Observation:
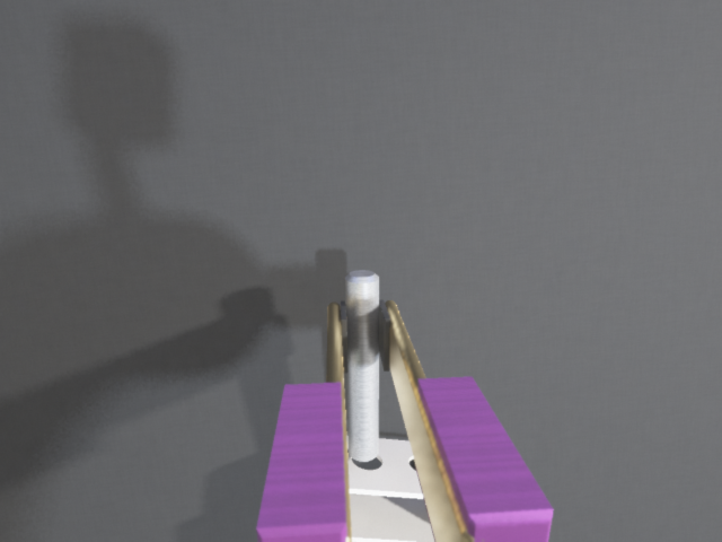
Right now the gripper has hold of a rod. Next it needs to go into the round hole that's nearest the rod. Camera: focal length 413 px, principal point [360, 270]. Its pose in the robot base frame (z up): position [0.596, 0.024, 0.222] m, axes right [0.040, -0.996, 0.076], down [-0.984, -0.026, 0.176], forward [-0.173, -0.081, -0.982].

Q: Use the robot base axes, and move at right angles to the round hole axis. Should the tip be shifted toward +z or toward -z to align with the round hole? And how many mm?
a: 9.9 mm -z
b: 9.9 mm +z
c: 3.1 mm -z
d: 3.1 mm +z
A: c
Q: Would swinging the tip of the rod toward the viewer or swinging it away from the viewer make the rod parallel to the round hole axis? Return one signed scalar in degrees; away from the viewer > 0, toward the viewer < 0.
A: -8.1
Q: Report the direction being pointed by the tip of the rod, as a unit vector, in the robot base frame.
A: [-0.99, -0.06, -0.11]
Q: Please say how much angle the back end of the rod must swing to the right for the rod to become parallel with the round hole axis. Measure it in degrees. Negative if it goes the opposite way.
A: 7.7
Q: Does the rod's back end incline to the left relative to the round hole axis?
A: yes
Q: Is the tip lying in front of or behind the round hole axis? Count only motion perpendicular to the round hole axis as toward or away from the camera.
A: in front
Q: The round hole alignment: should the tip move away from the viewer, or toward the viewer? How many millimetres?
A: away, 3.6 mm
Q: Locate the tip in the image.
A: [363, 453]
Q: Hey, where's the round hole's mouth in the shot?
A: [367, 459]
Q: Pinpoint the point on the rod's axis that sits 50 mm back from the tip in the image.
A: [362, 363]
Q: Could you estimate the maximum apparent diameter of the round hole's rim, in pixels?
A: 32 px
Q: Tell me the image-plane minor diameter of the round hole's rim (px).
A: 19 px
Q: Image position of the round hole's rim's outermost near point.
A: [365, 469]
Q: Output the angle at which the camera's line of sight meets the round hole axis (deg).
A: 56.5°
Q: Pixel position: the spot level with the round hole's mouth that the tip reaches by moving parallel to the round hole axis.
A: [362, 463]
